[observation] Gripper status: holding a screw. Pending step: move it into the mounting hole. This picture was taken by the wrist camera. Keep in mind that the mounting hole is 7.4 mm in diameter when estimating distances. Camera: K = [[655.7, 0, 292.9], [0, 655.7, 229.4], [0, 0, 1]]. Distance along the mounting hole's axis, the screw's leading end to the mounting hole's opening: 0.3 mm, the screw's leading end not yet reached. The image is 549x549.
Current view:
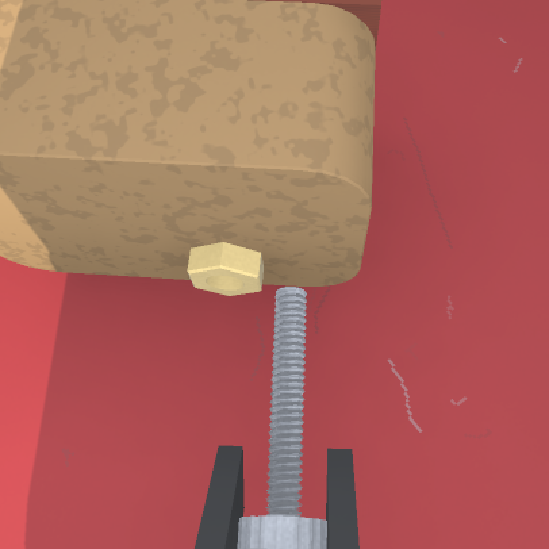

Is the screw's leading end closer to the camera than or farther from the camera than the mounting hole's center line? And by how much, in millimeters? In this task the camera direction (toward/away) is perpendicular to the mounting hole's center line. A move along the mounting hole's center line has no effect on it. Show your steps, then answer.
Leading end at (291, 292), mounting hole at (225, 282)
Gap along the axis ≈ 0.3 mm
Pushed straight in, it lands at (291, 290)
Its miss has a component of 1.2 px farther from the camera
Scale that way ≈ 1.88 px/mm
Offset = 1.2 / 1.88 = 0.6 mm
Answer: 0.6 mm farther
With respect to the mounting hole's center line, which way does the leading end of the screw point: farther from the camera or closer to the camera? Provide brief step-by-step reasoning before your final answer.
Leading end at (291, 292)
30 mm back along its center line: (285, 459)
If it were straight, that would be at (277, 459)
The difference has a component of 1.0 px closer to the camera
At about 0.79 px/mm, that's 1.0 / 0.79 = 1.3 mm
Its rear end leans asin(1.3 / 30) = 2° that way, so its leading end points farther from the camera
Answer: Farther
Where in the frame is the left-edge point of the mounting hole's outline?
(205, 281)
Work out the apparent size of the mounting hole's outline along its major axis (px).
40
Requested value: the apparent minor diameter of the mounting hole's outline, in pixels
14
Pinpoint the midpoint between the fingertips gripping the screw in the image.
(285, 477)
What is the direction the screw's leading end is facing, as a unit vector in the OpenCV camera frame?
[0.03, -0.88, 0.47]
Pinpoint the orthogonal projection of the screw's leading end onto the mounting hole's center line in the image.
(224, 284)
